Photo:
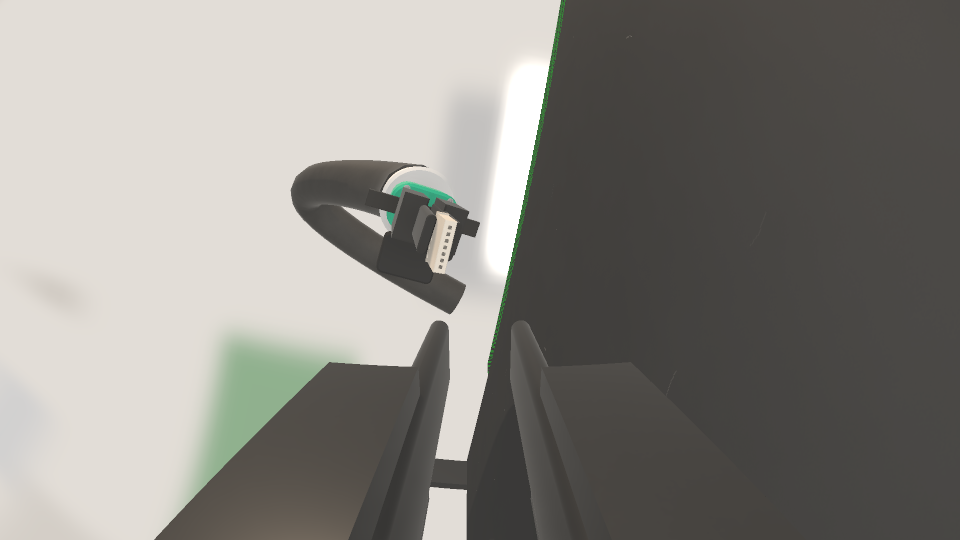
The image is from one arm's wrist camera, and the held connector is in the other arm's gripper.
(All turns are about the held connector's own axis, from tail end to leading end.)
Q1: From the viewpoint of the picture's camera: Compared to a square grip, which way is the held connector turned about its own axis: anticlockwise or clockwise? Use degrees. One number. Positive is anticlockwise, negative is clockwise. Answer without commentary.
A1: 5
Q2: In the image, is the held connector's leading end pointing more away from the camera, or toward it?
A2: Toward
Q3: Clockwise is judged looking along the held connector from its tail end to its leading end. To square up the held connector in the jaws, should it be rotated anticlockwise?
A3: Yes
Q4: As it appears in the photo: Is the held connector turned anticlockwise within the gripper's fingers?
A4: Yes
